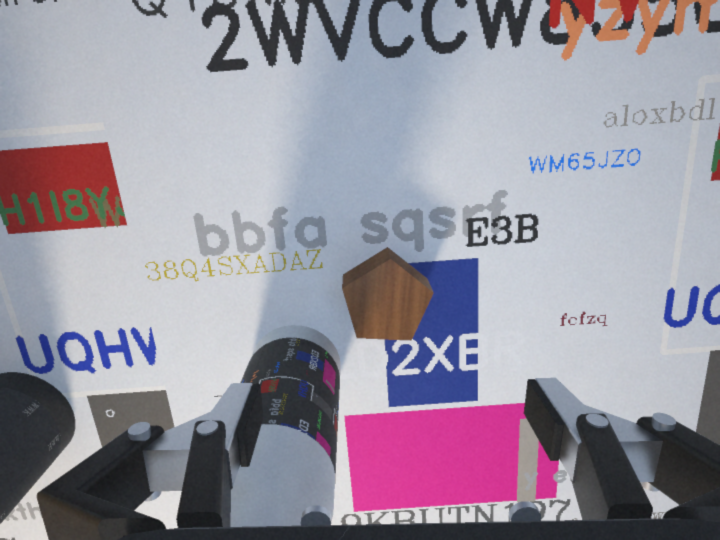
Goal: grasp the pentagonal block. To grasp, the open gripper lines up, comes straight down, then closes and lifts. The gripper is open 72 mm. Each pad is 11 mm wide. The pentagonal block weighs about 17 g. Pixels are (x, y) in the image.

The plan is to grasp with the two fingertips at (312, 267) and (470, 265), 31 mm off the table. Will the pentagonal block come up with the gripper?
No
